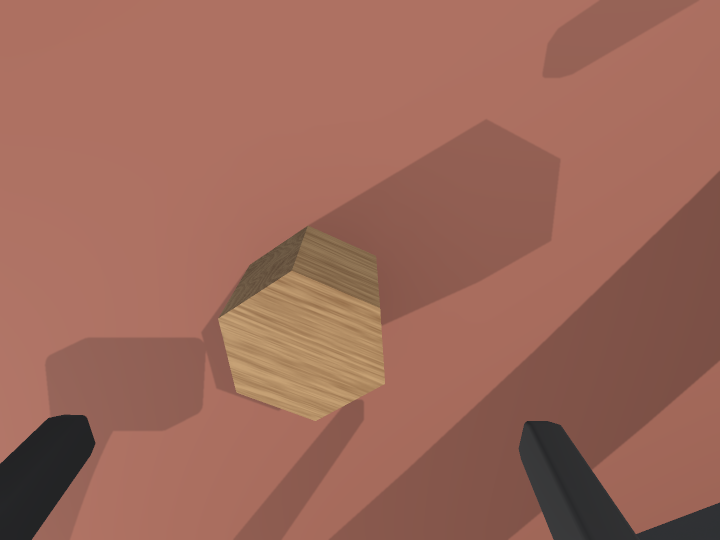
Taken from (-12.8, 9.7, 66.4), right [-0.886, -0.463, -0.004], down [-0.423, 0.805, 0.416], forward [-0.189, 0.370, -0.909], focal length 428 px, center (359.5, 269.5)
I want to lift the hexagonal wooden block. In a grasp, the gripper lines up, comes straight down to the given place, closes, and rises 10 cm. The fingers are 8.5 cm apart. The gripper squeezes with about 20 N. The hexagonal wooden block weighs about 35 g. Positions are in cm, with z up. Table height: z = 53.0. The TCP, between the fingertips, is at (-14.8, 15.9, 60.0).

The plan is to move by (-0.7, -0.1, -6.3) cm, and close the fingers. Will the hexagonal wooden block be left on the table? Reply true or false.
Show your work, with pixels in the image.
Open fingertips: (222, 293) and (475, 296)
Their height above the table: 0.7 cm
Way in: clear.
The fingers overlap it by 2.9 cm from their tips.
Width at the pads: 4.3 cm
Once gripped, the pads press on it head-on.
Weight: about 35 g
Center of mass: (311, 319), 0.3 cm horizontally from the middle of where it's gripped
The pads can hold that.
Answer: false

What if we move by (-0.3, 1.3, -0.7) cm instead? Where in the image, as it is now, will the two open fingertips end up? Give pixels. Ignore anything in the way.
(112, 449) and (487, 454)

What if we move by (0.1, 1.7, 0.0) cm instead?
(69, 483) and (469, 488)

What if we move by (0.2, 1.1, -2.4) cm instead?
(128, 384) and (458, 389)

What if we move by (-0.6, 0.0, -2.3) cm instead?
(167, 368) and (508, 373)

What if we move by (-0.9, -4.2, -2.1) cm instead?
(236, 236) and (638, 242)

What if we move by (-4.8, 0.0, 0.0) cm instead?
(313, 508) and (701, 513)
